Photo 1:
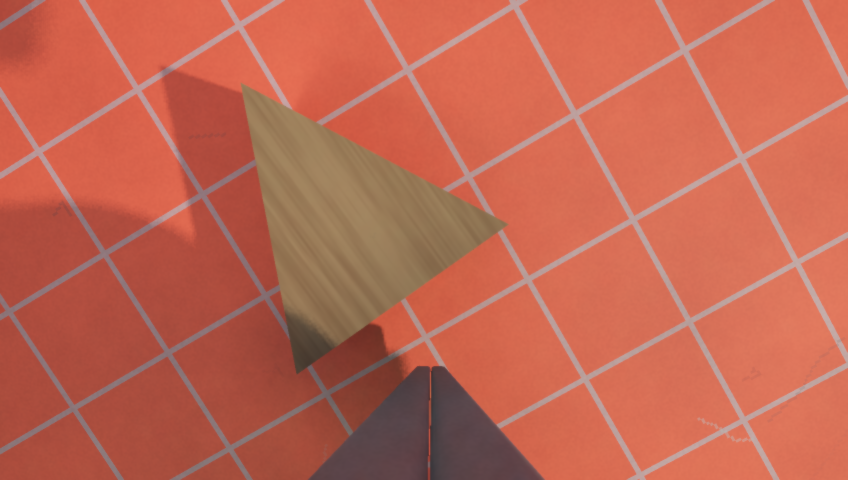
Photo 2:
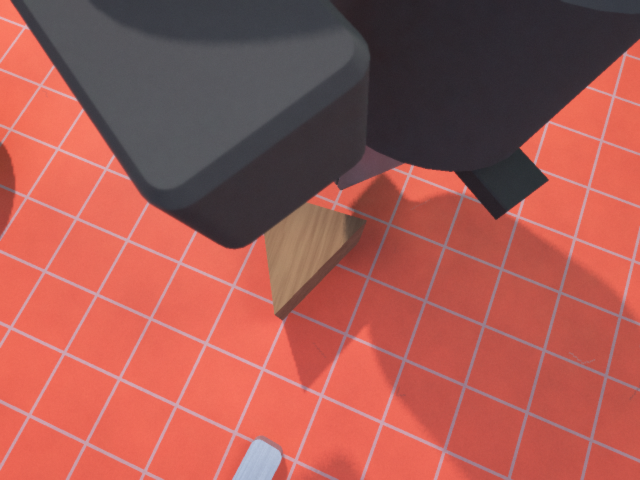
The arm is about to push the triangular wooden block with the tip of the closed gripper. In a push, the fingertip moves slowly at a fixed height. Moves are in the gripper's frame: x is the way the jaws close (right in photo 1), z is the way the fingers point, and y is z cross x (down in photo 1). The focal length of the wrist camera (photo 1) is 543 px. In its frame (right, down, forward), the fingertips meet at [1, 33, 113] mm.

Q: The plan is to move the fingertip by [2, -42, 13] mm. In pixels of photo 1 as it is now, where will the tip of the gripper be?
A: [445, 187]

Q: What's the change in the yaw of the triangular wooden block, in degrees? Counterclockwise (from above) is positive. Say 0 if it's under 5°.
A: 36

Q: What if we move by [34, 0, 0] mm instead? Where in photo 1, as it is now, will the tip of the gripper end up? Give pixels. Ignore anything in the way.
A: [592, 402]

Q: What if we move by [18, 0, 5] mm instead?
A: [515, 387]

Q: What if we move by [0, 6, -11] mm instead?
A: [429, 458]
